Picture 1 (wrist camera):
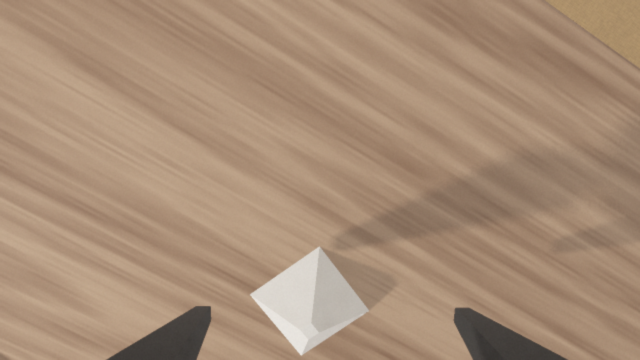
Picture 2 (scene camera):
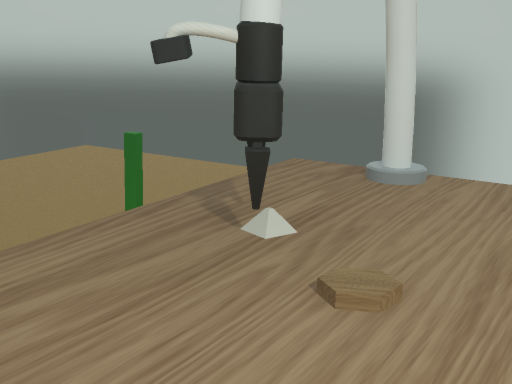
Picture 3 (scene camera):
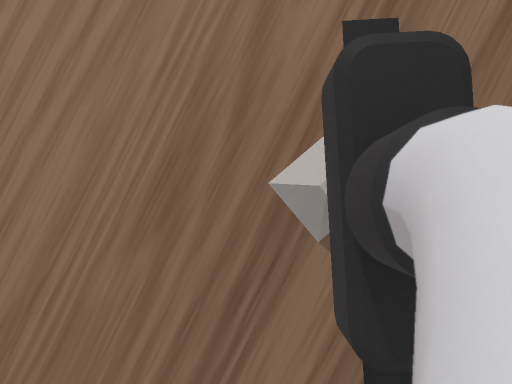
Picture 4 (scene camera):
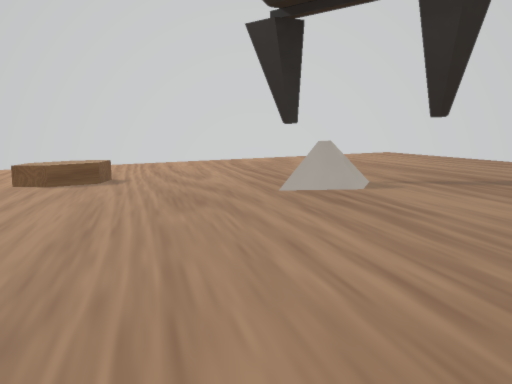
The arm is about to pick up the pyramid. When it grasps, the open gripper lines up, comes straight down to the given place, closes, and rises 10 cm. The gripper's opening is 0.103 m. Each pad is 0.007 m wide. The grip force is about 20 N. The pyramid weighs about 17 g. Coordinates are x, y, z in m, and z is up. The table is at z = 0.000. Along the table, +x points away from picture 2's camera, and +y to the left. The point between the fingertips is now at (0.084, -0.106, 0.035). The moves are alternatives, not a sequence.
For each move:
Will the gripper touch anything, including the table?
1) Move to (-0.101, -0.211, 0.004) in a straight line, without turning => Yes.
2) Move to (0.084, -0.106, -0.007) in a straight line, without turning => Yes.
